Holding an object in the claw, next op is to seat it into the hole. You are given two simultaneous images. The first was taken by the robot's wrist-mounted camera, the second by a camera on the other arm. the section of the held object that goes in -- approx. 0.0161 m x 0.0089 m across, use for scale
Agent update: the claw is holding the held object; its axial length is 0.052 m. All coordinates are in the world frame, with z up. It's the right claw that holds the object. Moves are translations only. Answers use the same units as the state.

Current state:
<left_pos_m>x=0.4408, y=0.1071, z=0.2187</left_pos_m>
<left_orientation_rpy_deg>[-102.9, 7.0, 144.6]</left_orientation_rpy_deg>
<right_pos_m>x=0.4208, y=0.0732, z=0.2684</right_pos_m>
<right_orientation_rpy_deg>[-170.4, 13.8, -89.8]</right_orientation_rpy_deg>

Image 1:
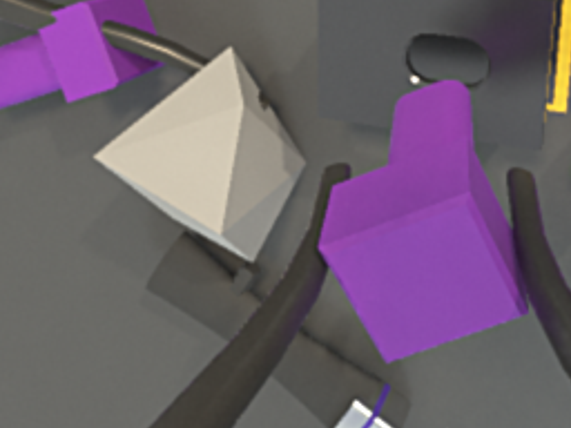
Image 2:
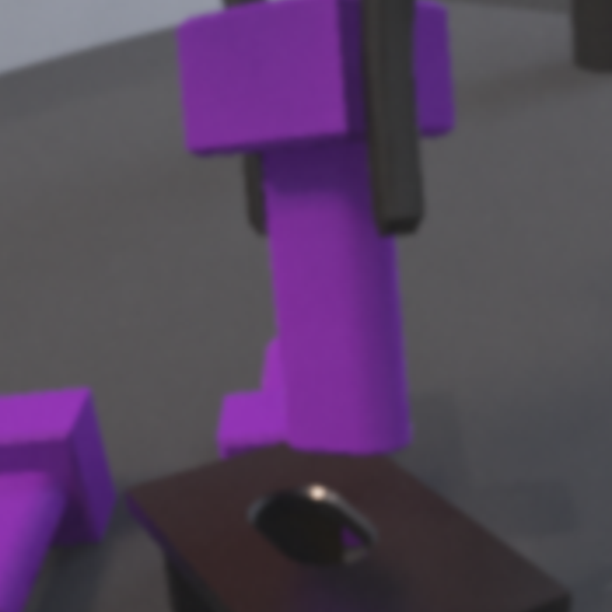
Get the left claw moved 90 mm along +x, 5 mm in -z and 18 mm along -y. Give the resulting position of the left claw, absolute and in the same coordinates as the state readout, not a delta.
x=0.5308, y=0.0891, z=0.2137
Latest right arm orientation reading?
[-170.4, 13.8, -89.8]
